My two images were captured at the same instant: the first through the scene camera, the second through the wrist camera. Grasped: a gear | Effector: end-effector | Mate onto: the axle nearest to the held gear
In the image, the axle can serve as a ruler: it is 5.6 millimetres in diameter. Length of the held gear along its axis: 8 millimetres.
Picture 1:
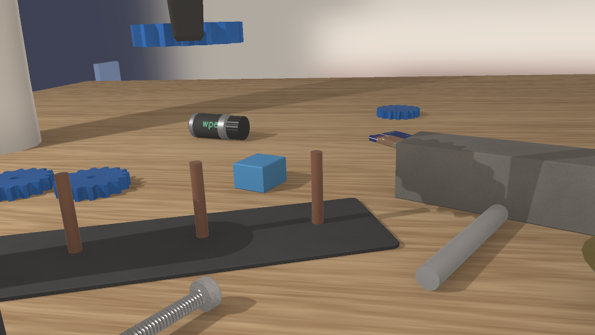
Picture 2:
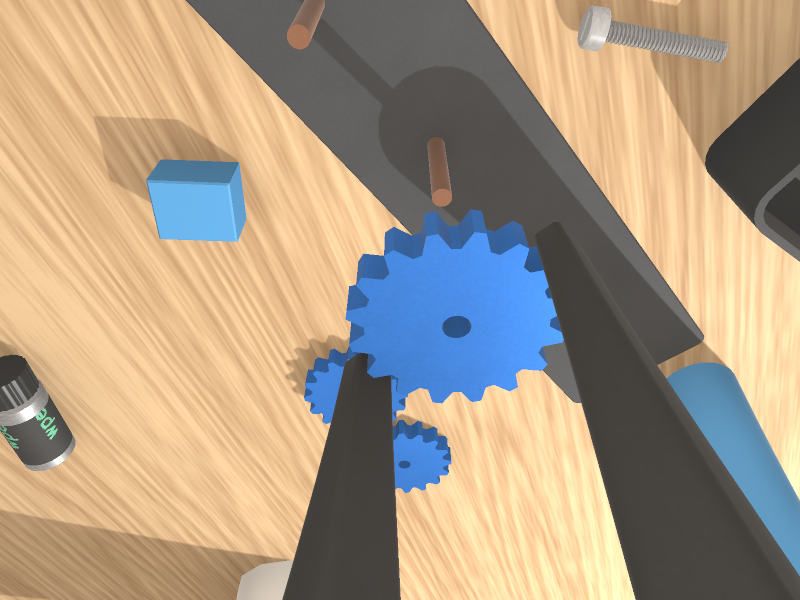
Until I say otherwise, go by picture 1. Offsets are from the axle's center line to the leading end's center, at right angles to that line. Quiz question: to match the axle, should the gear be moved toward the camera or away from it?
Away from it

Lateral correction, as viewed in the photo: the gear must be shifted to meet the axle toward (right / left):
Left
